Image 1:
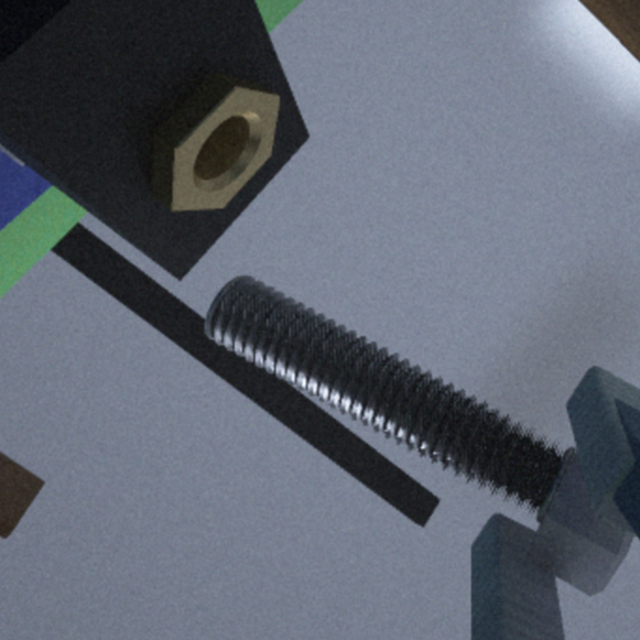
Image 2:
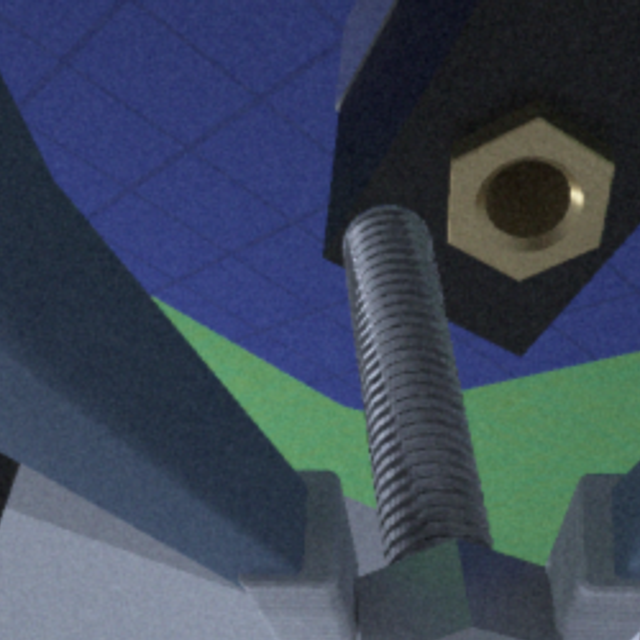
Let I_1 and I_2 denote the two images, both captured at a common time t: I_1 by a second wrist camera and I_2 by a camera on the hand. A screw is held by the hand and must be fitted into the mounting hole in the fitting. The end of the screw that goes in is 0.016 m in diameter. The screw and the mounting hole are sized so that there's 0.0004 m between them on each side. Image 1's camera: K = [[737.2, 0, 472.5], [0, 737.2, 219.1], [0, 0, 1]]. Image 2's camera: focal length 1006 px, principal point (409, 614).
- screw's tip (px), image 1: (228, 306)
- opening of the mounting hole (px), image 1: (229, 152)
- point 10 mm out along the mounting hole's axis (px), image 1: (263, 176)
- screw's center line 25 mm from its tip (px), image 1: (325, 359)
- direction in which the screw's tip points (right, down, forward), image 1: [-0.88, -0.41, 0.22]
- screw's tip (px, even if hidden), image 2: (386, 241)
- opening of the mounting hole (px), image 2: (528, 206)
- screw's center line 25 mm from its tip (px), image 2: (402, 337)
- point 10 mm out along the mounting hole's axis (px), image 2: (530, 238)
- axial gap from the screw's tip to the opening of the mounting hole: 19.9 mm
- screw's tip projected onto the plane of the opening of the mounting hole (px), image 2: (390, 177)
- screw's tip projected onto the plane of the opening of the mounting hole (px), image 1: (161, 255)

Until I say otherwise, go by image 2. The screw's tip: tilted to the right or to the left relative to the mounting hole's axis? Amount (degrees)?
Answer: 7.9° left

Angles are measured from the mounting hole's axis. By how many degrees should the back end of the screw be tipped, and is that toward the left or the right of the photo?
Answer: 7.9°, toward the left.

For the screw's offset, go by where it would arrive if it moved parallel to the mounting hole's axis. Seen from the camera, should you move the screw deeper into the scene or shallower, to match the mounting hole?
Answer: Deeper

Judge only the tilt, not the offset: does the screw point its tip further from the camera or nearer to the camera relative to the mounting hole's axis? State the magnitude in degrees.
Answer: 1.3° nearer

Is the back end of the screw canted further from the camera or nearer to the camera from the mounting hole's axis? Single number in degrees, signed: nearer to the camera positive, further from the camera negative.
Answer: -1.3

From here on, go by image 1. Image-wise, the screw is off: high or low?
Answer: Low

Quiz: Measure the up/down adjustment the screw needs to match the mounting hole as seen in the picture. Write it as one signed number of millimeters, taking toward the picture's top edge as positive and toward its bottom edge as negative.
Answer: +26.7 mm
